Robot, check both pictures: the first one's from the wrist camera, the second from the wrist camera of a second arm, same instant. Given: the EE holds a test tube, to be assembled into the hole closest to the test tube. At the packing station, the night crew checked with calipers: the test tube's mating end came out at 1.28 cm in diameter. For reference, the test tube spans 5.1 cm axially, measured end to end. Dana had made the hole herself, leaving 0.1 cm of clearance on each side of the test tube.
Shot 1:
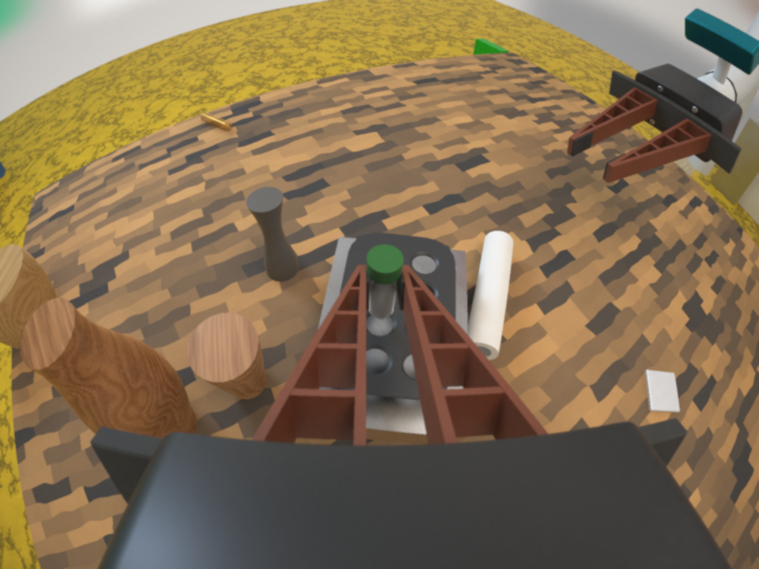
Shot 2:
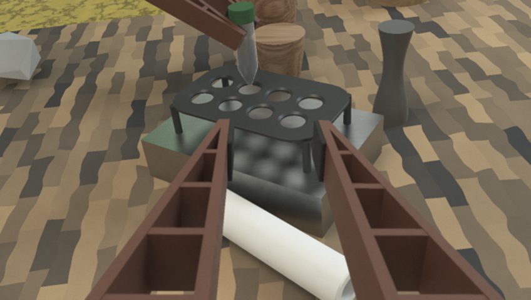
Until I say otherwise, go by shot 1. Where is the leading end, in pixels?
(380, 319)
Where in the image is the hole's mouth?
(379, 322)
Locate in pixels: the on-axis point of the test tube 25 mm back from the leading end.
(382, 293)
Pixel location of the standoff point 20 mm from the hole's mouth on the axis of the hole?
(381, 302)
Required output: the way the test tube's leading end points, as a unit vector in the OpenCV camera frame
[-0.03, 0.57, 0.82]
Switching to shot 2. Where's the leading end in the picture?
(249, 83)
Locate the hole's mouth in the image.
(249, 87)
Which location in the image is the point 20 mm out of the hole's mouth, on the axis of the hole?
(246, 59)
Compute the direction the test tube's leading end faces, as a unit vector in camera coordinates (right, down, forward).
[0.08, 0.81, 0.58]
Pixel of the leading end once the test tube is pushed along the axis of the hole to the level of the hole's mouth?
(250, 87)
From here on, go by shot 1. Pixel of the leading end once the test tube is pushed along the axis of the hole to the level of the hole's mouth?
(379, 321)
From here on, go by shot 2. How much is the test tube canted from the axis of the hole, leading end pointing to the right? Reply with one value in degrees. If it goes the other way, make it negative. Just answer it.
0
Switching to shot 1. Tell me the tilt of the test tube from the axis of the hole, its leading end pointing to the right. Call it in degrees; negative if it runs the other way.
0
